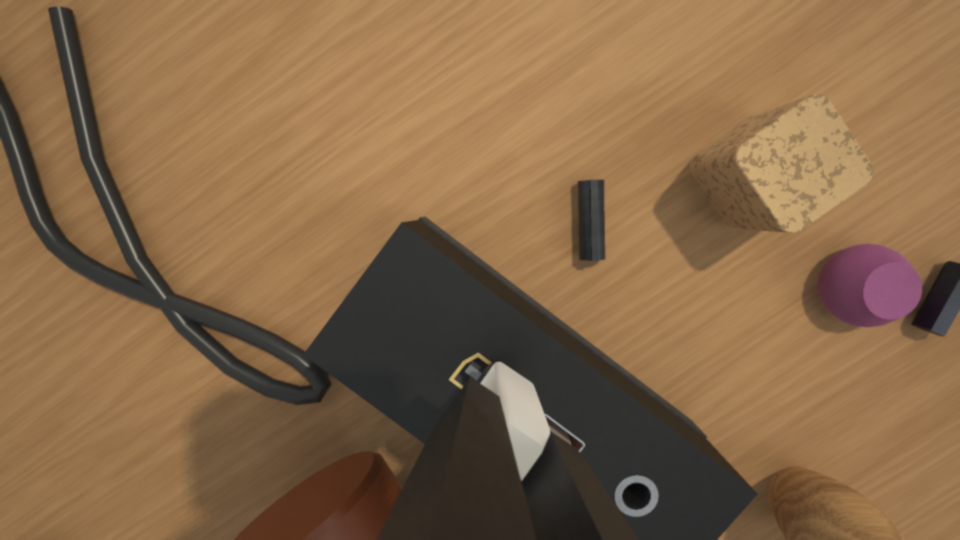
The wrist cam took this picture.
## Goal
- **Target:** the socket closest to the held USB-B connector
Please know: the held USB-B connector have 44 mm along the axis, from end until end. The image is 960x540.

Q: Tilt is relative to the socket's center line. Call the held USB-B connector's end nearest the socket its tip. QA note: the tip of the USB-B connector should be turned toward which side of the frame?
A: Right
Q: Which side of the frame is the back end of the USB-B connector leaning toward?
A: Right
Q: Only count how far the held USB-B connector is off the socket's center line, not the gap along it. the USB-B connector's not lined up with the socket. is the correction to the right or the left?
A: to the left
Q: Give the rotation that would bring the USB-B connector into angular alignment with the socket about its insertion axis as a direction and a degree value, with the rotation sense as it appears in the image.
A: clockwise 3 deg
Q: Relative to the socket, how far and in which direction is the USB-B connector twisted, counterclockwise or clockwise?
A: It's twisted 3° counterclockwise.
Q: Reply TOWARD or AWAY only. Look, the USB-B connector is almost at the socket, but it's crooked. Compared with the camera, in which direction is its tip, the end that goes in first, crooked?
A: AWAY
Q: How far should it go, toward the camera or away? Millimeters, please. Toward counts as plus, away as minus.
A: -0.9 mm
